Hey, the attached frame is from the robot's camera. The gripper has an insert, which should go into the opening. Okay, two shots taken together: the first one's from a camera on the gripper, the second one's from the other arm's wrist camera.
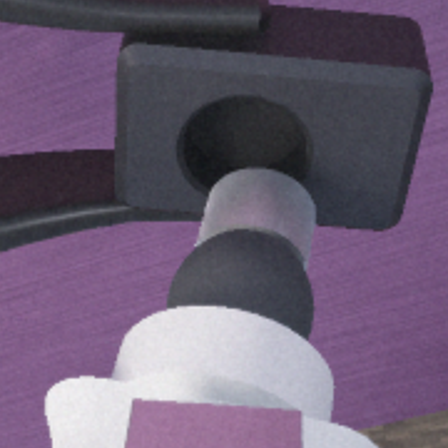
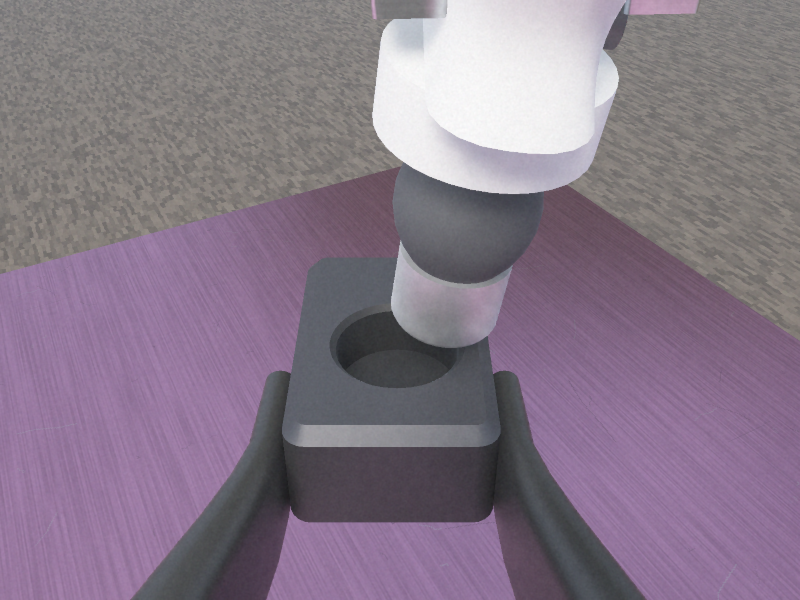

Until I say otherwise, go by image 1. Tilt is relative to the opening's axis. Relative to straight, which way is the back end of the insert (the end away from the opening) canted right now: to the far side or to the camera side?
Far side
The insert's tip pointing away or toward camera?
toward
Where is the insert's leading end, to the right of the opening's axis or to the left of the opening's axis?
Right
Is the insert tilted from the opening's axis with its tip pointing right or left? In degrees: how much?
Right, 7°
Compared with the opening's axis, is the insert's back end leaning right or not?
No
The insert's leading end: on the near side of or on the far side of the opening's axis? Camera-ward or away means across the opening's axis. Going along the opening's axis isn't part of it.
Far side
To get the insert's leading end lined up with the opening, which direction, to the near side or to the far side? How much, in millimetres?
Near side, 7 mm
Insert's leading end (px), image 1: x=262, y=206
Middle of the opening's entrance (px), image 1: x=244, y=153
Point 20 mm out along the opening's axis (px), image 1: x=239, y=242
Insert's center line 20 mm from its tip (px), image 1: x=239, y=311
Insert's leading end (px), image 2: x=443, y=310
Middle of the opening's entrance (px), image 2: x=397, y=342
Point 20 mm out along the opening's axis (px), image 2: x=397, y=223
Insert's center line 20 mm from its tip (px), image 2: x=467, y=200
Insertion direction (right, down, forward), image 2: [0.00, 0.81, 0.58]
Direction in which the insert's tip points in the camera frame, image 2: [-0.12, 0.73, 0.67]
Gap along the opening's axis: 3 mm
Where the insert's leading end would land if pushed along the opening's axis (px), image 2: x=442, y=328
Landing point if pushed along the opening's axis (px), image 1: x=262, y=192
